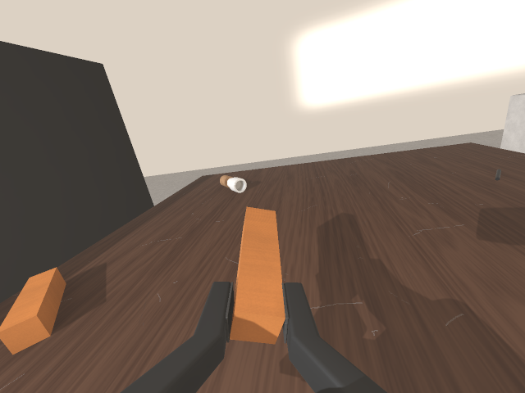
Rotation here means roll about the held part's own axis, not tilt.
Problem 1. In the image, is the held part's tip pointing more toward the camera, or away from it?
away

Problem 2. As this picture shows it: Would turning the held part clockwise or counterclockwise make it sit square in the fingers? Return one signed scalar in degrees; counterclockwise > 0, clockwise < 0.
+9

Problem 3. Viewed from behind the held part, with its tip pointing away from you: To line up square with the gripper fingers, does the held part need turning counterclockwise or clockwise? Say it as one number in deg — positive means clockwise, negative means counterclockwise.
-9

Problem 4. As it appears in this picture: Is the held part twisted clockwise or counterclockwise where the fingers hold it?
clockwise

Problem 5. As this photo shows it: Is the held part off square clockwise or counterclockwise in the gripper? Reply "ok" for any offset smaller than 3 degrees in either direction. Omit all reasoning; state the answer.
clockwise
